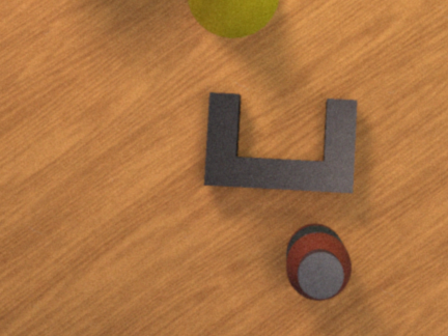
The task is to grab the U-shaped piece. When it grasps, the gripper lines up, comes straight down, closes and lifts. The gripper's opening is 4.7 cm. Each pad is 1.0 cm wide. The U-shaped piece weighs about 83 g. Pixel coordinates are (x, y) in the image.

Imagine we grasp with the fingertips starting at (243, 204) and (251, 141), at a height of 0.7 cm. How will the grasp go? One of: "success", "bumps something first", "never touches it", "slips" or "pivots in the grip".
success
